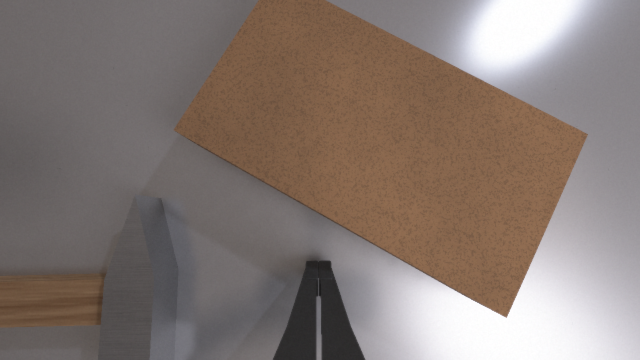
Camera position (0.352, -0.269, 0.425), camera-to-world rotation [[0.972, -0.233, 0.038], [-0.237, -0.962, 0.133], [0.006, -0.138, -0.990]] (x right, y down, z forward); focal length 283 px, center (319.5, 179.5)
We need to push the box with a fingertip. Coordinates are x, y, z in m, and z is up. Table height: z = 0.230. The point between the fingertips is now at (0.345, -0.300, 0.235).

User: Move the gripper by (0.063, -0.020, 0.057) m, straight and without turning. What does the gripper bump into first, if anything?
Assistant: Nothing

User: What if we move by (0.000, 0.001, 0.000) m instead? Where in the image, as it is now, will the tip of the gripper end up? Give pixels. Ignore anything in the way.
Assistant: (318, 267)

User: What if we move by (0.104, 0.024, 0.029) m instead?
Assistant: (483, 192)

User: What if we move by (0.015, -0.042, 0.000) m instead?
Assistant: (357, 329)
